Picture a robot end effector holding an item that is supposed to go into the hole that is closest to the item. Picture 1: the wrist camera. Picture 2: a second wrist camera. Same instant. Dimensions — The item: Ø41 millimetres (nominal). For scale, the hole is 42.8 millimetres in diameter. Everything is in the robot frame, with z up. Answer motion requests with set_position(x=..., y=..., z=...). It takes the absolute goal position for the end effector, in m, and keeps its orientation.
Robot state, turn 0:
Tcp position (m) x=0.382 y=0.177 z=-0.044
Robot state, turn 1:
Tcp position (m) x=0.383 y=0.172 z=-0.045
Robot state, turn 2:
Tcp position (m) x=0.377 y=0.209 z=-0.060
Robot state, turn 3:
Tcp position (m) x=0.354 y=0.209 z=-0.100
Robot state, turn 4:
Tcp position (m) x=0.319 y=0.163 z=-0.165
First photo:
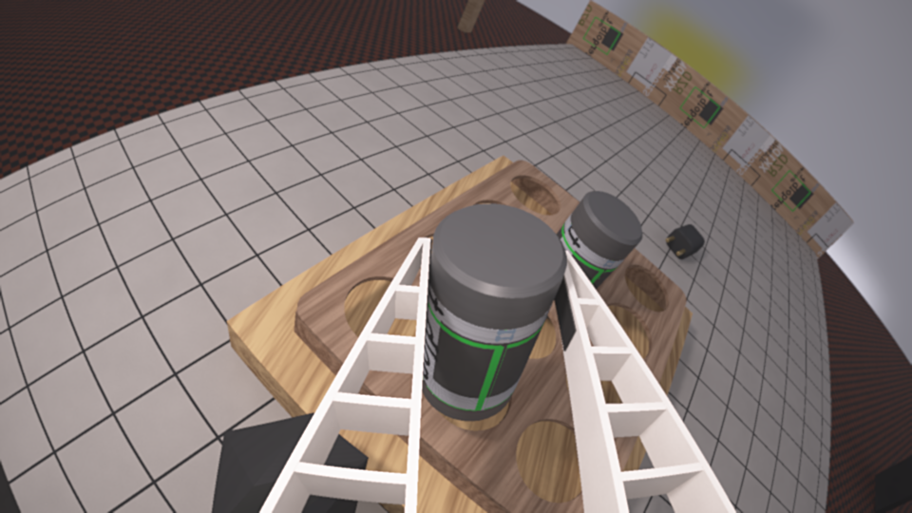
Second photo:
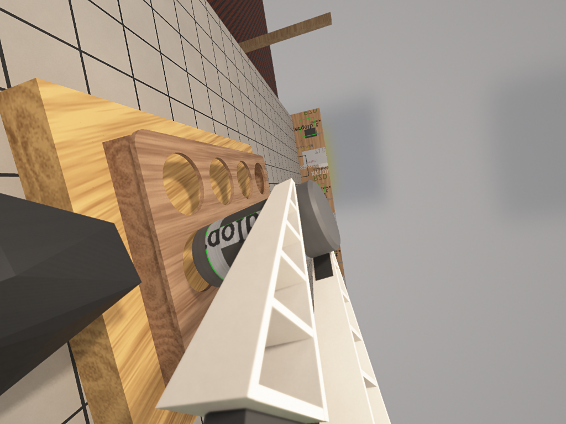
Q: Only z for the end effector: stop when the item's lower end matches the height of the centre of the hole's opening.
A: set_position(x=0.319, y=0.163, z=-0.179)

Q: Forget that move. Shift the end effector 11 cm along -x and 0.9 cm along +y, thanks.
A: set_position(x=0.209, y=0.172, z=-0.165)
